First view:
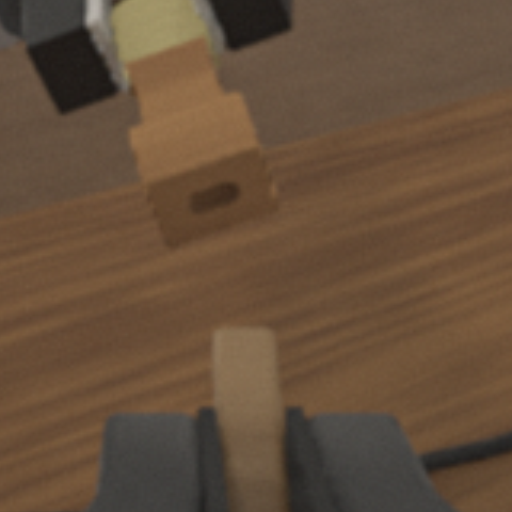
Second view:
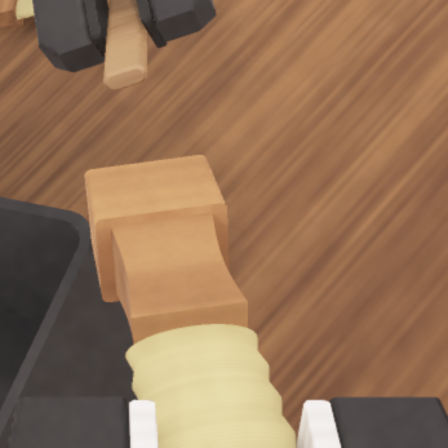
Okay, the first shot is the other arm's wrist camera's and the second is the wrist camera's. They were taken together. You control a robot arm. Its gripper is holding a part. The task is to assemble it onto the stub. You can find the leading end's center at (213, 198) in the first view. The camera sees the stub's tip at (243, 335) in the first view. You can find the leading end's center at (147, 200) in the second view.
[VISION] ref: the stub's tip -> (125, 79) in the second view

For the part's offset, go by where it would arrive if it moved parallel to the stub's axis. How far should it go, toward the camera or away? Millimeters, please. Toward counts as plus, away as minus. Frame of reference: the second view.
+1.9 mm

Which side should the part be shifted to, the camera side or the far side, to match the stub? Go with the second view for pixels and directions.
The camera side, 1.9 mm.

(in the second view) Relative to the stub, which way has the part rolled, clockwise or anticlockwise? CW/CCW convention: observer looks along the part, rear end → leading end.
clockwise

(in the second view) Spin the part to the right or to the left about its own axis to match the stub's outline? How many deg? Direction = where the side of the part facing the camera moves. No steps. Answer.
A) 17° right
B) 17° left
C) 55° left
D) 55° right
B

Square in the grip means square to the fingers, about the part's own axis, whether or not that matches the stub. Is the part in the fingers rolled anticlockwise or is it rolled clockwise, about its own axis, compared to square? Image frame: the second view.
anticlockwise

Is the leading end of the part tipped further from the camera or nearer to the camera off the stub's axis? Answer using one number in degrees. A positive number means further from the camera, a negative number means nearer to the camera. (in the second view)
+3

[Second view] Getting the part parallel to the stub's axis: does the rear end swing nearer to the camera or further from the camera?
further

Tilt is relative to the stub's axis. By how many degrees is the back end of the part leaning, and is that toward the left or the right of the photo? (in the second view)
9°, toward the right.

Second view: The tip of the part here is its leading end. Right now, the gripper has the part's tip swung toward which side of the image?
Left

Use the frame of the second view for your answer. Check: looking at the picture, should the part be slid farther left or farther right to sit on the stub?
Farther left

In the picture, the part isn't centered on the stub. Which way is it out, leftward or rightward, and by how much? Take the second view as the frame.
Rightward, 2.8 mm
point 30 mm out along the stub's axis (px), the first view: (229, 134)
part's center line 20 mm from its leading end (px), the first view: (178, 90)
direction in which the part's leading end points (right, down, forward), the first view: [0.17, 0.60, -0.78]
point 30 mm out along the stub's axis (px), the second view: (119, 228)
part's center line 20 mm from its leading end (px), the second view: (185, 324)
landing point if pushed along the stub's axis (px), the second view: (147, 92)
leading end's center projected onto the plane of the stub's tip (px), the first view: (220, 357)
